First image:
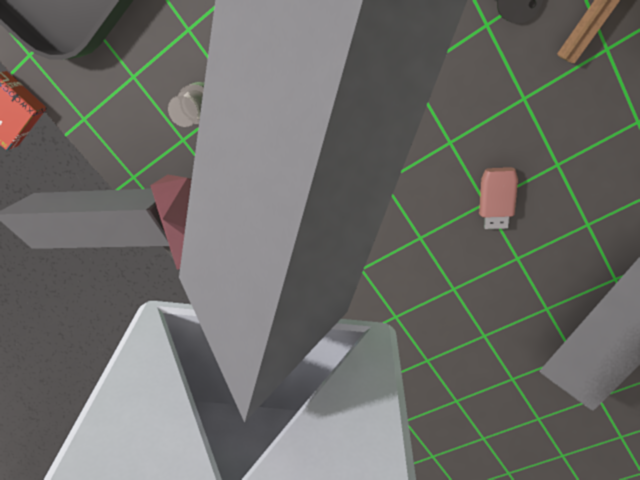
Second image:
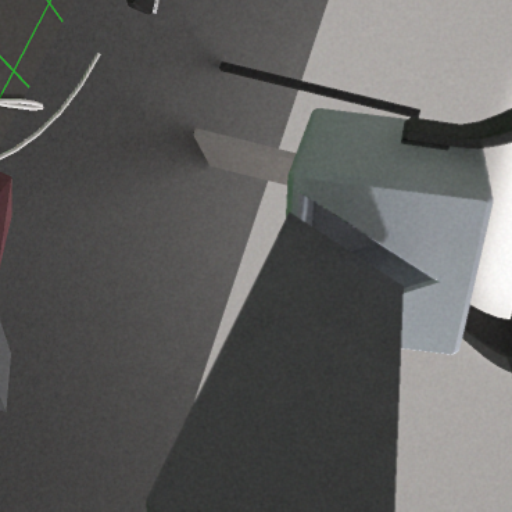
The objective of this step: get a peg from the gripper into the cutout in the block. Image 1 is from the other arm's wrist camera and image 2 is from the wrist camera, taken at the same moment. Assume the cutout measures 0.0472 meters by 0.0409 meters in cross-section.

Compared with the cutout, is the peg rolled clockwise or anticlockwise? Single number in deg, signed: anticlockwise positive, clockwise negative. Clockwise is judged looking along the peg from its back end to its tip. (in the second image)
2
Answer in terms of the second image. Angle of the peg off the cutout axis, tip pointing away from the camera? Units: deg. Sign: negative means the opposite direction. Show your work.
Tip at (326, 276)
50 mm back along its center line: (296, 381)
If it were straight, that would be at (297, 411)
The difference has a component of 26.5 px nearer to the camera
At about 3.18 px/mm, that's 26.5 / 3.18 = 8.3 mm
Its back end leans asin(8.3 / 50) = 10° that way, so its tip points further from the camera
So: 10
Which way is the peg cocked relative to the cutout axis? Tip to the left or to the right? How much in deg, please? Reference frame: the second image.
2 deg right
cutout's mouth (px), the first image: (254, 363)
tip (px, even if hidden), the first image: (258, 333)
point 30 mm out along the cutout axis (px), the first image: (257, 243)
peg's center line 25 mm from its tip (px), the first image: (284, 235)
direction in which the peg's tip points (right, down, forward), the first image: [-0.26, 0.82, 0.51]
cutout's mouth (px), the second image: (343, 269)
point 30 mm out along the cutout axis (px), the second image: (331, 339)
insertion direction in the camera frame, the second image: [0.05, -0.48, 0.88]
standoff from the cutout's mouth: 4.2 mm
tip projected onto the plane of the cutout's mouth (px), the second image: (327, 267)
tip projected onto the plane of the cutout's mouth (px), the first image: (258, 347)
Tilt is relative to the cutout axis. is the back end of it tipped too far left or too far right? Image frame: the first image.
right
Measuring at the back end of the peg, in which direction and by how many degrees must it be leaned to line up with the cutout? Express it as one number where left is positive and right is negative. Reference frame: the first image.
+10°
